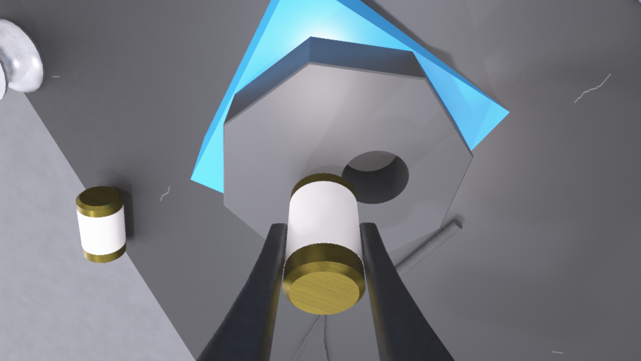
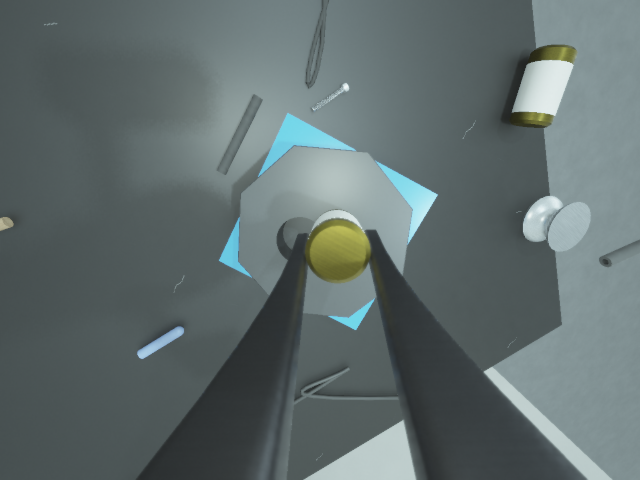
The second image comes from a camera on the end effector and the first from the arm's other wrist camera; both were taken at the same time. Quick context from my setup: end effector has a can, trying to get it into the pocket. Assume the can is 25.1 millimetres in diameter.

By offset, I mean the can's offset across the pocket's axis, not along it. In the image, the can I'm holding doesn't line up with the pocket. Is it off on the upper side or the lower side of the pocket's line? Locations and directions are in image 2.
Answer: upper
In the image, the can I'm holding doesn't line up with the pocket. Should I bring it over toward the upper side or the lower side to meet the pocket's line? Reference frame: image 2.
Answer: lower
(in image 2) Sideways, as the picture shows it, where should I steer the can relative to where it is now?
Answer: Further left
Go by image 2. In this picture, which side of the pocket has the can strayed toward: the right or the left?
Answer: It has strayed toward the right.
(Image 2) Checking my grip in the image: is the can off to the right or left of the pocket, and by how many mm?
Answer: Right, 19.9 mm
